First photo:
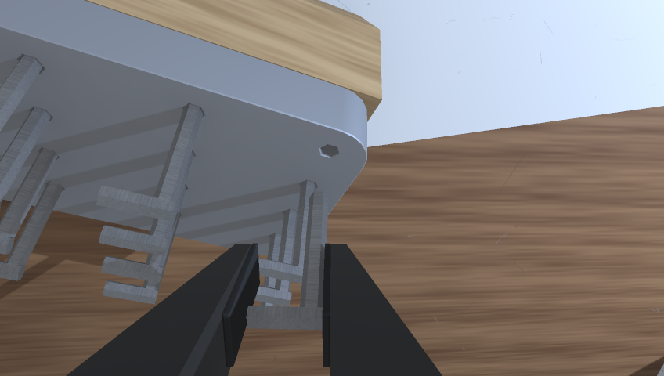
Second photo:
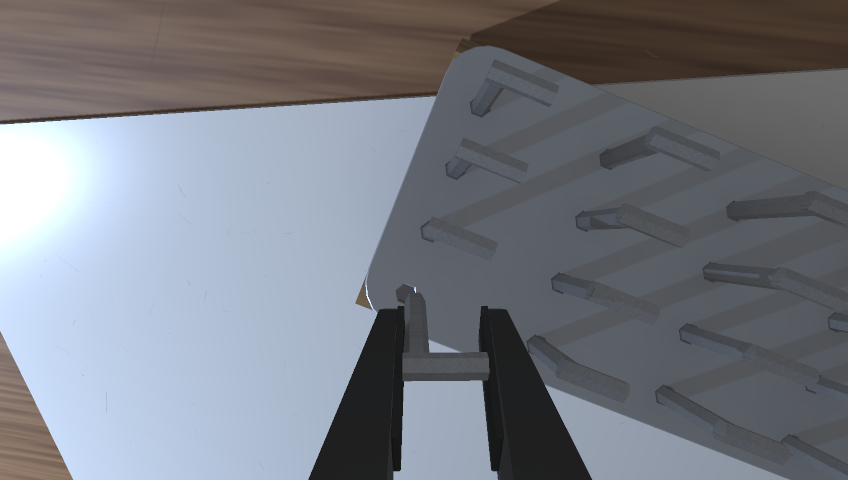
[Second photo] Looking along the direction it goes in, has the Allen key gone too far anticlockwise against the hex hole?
Yes
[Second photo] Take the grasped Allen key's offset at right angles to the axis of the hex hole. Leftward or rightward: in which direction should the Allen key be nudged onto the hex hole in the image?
Leftward
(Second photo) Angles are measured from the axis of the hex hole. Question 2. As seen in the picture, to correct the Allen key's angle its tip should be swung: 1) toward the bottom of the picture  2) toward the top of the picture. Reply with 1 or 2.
1
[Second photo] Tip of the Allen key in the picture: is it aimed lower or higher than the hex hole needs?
higher
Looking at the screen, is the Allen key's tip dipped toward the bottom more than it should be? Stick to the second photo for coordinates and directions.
No
